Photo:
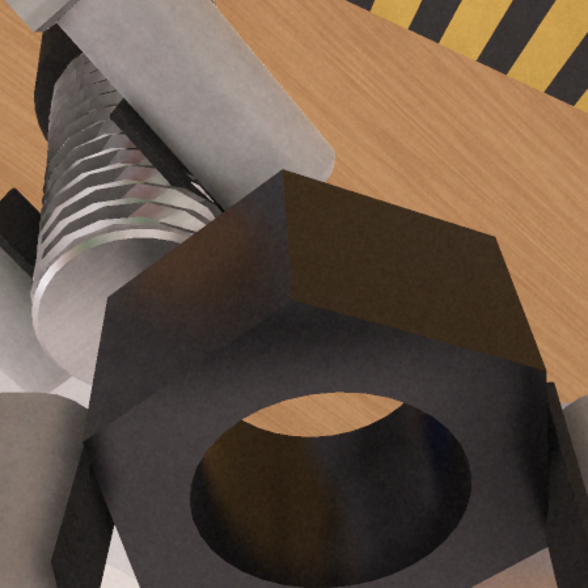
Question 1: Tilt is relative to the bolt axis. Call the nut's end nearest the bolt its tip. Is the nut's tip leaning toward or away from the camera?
It's leaning away from the camera.
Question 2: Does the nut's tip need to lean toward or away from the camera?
It needs to lean toward the camera.
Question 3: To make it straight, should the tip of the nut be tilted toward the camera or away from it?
The tip should be tilted 2° toward the camera.
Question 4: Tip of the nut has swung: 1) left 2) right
2
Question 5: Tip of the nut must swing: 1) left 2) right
1
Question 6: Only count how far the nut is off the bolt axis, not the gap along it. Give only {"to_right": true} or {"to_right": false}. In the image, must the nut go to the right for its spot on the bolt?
{"to_right": false}
